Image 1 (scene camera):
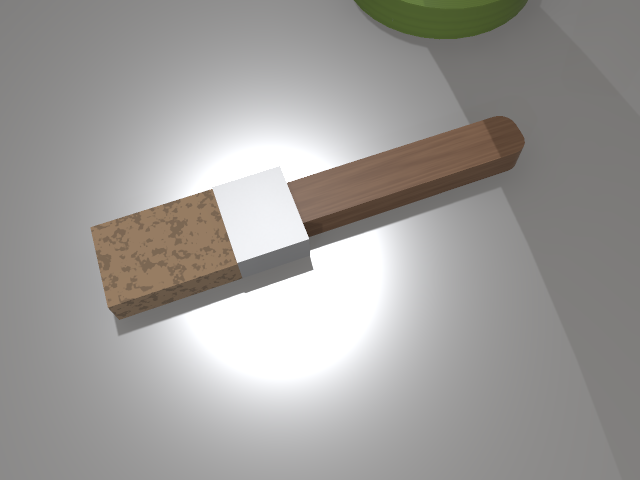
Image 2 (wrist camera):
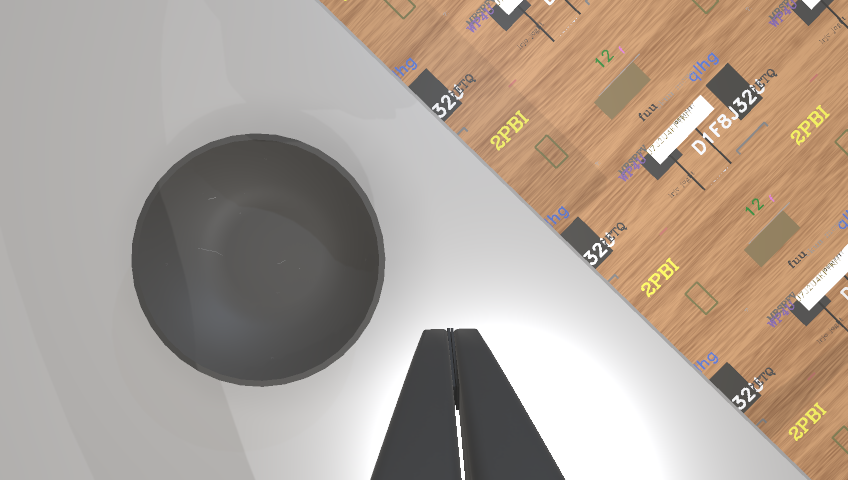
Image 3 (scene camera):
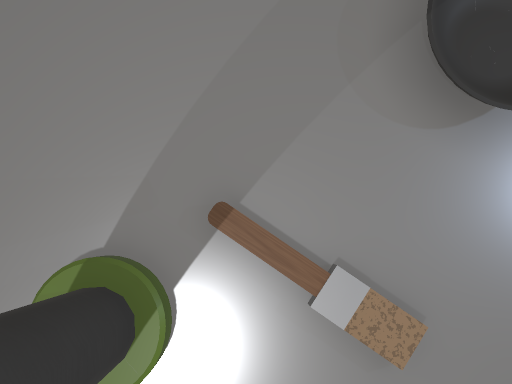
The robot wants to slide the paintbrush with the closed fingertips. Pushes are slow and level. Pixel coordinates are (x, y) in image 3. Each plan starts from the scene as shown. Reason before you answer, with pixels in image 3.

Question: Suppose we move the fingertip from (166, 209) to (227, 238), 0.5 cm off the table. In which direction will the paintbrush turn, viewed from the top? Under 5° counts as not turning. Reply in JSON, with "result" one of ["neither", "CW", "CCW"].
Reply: Center of mass: (321, 284)
The line of the push goes through the center of mass.
That leaves almost no lever to turn it.
Answer: {"result": "neither"}

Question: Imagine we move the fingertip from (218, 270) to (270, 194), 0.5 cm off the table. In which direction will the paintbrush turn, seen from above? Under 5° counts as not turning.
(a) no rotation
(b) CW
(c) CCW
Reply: Center of mass: (321, 284)
Looking along the push, its line passes 6.3 cm left of the center of mass.
Pushing on the left turns it clockwise.
Answer: b

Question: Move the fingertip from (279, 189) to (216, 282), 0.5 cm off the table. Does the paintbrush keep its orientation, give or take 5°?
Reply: Center of mass: (321, 284)
Looking along the push, its line passes 5.9 cm right of the center of mass.
Pushing on the right turns it counterclockwise.
Answer: No.

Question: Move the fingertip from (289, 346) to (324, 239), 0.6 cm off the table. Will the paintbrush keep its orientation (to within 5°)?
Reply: Center of mass: (321, 284)
Looking along the push, its line passes 0.8 cm left of the center of mass.
Pushing on the left turns it clockwise.
Answer: No.

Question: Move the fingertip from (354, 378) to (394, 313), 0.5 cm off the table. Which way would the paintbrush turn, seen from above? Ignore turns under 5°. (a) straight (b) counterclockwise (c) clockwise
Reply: Center of mass: (321, 284)
Looking along the push, its line passes 5.1 cm right of the center of mass.
Pushing on the right turns it counterclockwise.
Answer: b

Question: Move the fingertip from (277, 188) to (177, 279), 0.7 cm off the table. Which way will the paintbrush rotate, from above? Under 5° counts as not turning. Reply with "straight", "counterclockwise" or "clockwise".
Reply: Center of mass: (321, 284)
Looking along the push, its line passes 6.8 cm right of the center of mass.
Pushing on the right turns it counterclockwise.
Answer: counterclockwise
